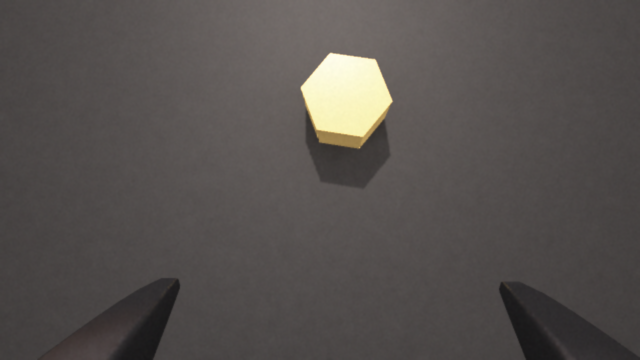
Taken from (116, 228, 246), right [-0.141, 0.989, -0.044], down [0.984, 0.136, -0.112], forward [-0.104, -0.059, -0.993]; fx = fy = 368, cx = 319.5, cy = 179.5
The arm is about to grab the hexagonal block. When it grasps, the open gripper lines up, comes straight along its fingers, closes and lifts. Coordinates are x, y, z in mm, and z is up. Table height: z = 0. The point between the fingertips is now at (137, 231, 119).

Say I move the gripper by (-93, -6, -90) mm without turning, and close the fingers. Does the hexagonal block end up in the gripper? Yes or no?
Yes
